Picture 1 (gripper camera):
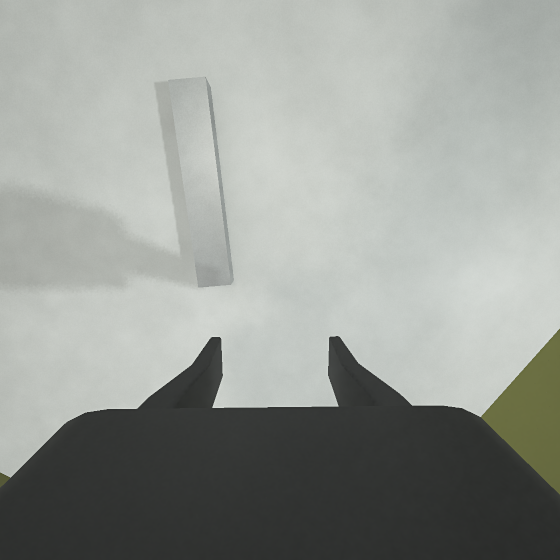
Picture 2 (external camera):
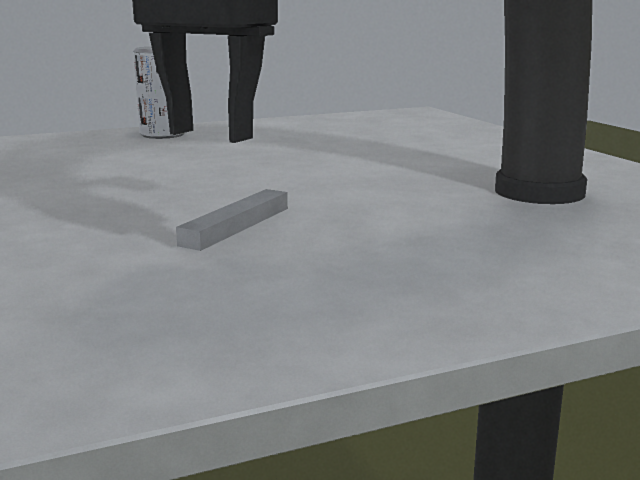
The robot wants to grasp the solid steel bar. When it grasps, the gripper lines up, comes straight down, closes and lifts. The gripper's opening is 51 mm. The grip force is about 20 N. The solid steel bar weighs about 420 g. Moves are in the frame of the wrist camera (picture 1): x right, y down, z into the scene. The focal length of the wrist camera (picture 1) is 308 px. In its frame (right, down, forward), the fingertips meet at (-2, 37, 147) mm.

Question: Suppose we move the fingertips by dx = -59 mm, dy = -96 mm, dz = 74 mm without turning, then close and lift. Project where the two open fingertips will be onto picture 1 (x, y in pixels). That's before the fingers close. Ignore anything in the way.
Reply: (159, 197) and (231, 197)

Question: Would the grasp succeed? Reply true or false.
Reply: true
